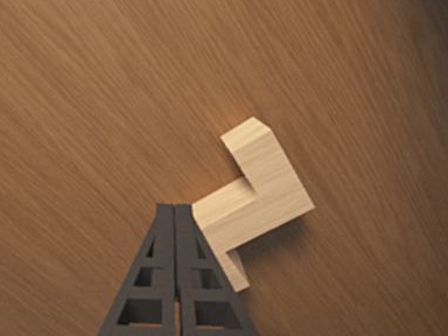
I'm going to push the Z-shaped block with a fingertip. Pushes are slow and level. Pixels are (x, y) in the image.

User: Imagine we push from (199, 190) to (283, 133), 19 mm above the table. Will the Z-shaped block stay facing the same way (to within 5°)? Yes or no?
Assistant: No
